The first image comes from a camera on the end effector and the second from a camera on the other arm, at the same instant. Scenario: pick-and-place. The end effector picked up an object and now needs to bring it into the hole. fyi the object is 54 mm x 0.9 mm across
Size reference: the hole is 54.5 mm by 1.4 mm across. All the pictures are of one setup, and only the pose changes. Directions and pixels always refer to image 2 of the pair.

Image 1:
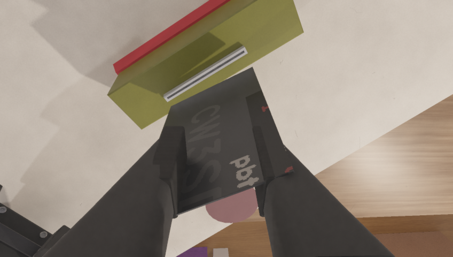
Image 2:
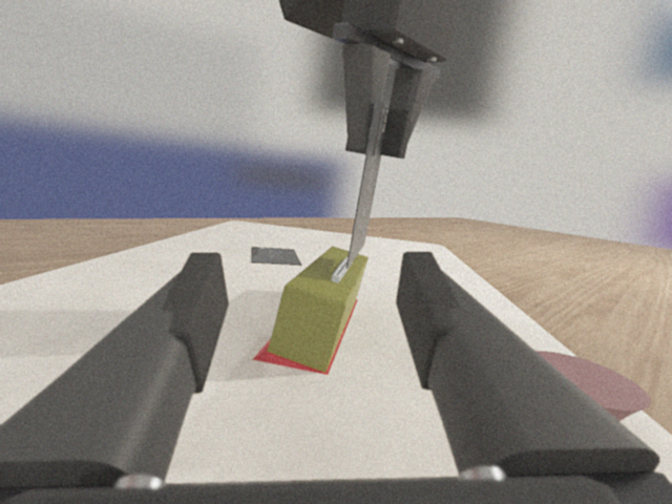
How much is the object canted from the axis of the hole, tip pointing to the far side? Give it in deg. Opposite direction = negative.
5.3
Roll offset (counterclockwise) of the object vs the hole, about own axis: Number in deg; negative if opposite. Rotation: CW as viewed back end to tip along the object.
-3.0
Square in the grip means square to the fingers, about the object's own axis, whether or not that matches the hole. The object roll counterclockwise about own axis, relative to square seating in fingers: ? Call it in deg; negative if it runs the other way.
27.1
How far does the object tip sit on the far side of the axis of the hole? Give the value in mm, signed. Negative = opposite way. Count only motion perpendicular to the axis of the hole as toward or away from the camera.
-0.5
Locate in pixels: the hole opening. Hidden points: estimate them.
[344, 265]
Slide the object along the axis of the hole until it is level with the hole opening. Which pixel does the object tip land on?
[352, 267]
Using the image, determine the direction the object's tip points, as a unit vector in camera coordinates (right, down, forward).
[-0.15, 0.94, 0.31]

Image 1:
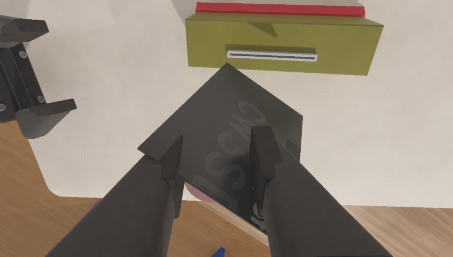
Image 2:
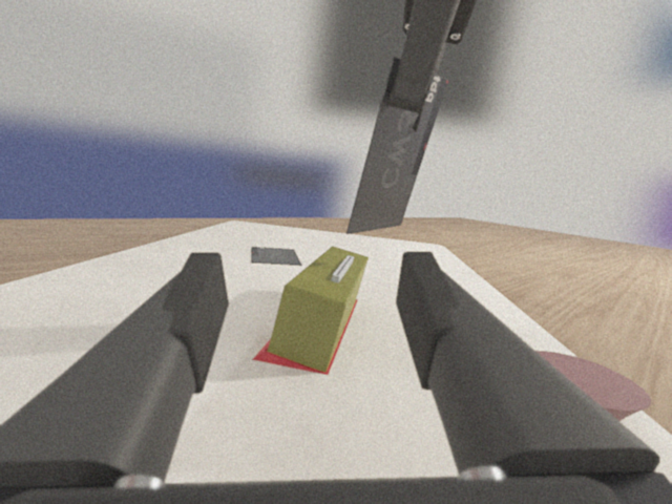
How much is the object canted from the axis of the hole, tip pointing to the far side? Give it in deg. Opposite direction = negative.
9.9
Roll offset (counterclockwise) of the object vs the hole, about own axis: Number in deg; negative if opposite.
-29.8
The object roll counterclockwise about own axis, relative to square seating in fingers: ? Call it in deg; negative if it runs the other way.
-29.8
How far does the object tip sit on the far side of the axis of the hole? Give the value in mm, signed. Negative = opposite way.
-4.0
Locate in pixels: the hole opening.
[344, 265]
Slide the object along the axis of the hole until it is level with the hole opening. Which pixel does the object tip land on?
[362, 272]
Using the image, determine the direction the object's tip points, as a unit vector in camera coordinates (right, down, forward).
[-0.22, 0.89, 0.39]

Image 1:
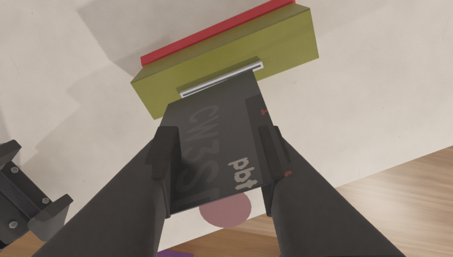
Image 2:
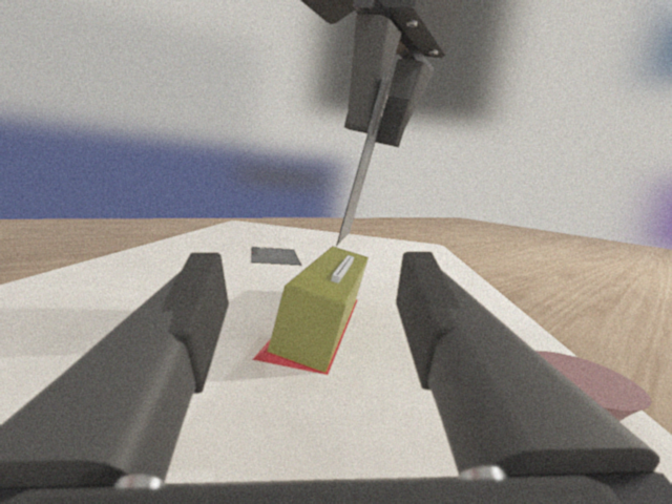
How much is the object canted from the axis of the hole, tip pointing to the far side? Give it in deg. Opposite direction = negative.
0.0
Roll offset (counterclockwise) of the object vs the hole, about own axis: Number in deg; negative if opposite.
1.3
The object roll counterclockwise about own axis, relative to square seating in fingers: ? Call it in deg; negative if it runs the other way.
23.5
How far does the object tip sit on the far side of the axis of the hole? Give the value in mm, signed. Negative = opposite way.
-5.2
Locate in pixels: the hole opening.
[344, 265]
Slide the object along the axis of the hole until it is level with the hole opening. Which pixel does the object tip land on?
[336, 264]
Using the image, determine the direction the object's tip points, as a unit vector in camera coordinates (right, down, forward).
[-0.26, 0.94, 0.23]

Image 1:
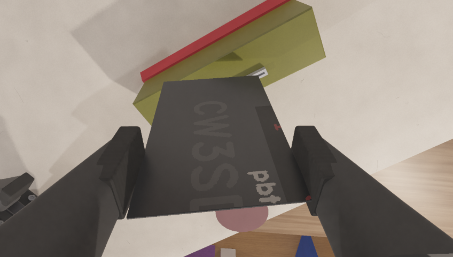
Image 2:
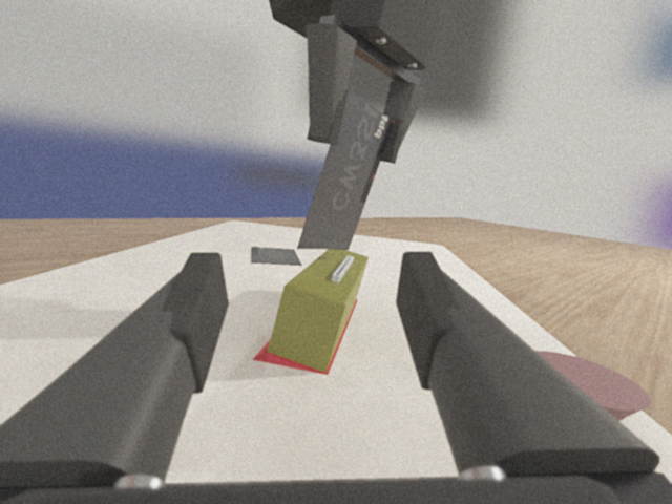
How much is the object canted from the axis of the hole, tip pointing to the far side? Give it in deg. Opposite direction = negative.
0.2
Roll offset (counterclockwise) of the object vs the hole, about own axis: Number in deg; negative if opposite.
-25.3
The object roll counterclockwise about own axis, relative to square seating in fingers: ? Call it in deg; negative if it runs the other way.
2.9
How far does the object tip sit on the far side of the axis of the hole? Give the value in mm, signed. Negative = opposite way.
0.2
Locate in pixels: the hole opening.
[344, 265]
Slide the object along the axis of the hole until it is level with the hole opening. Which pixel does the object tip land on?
[322, 258]
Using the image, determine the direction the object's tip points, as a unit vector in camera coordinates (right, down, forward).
[-0.32, 0.92, 0.24]

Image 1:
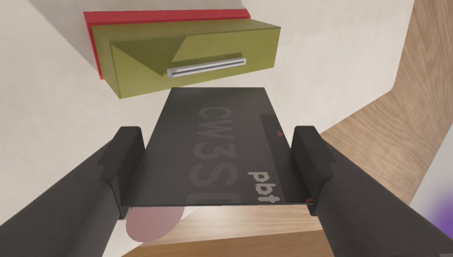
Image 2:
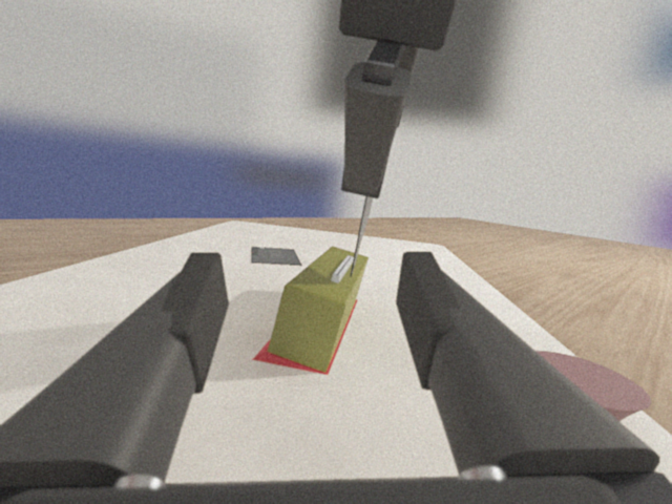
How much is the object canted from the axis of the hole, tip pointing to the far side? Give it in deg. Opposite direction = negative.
34.8
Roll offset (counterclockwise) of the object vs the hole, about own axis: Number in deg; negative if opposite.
2.8
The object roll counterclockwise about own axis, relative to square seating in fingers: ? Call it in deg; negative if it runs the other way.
0.0
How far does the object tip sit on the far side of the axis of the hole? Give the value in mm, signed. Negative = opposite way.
-7.0
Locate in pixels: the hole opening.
[344, 265]
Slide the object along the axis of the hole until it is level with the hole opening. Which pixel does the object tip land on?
[352, 270]
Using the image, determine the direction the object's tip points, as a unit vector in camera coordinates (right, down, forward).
[-0.07, 0.67, 0.74]

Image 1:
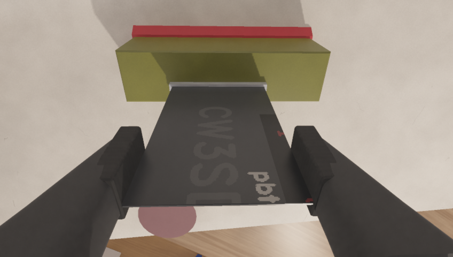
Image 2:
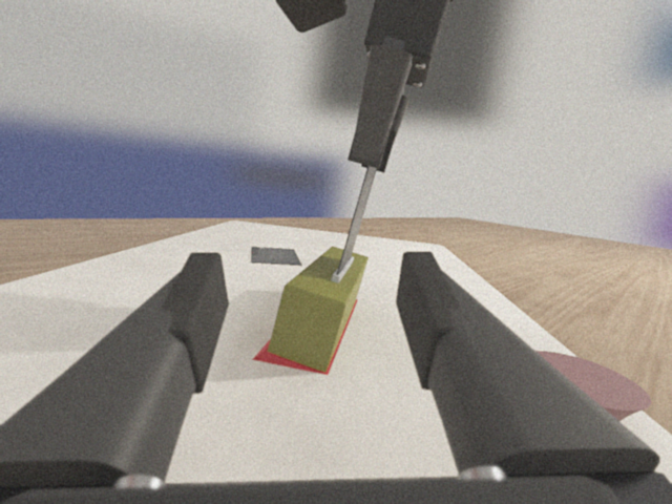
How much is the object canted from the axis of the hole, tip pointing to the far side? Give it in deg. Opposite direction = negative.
0.0
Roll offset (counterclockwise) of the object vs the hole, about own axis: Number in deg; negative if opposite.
0.0
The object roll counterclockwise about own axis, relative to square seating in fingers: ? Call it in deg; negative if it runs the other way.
0.0
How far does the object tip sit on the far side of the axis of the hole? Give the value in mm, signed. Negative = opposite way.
0.0
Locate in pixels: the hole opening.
[344, 265]
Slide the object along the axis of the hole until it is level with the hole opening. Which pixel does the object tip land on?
[344, 265]
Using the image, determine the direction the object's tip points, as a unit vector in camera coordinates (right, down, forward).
[-0.26, 0.94, 0.23]
